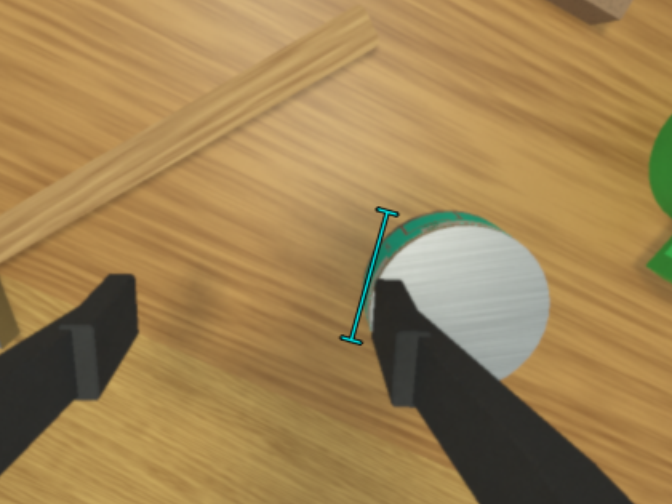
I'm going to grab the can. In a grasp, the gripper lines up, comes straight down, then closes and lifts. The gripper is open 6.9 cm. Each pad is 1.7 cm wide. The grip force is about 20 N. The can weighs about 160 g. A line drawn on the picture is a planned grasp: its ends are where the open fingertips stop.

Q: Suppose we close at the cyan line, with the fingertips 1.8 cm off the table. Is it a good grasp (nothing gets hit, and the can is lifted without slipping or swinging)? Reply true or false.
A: false
